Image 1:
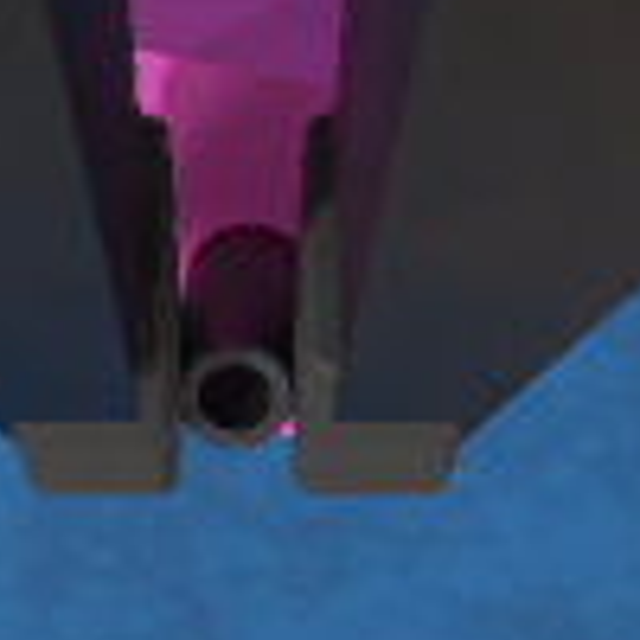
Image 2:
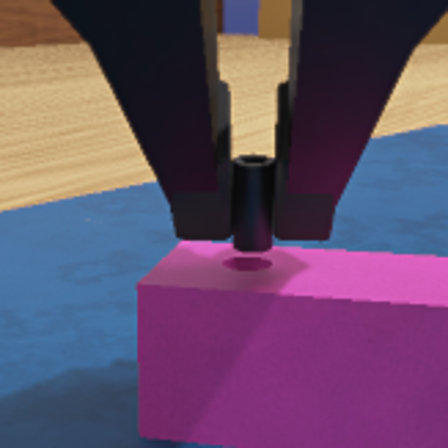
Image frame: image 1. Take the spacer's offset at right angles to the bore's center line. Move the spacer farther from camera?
Yes
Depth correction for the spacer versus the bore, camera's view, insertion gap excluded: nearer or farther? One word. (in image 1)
farther
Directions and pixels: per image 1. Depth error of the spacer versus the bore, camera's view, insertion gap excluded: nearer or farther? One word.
nearer
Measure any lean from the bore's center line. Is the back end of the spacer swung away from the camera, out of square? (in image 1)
No
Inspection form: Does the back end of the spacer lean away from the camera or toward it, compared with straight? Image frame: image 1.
The back end leans 6° toward the camera.
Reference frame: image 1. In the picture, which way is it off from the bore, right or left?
left
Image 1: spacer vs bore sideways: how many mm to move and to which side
0.8 mm, right
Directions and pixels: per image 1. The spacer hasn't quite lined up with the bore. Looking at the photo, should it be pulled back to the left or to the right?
It should be pulled back to the right.
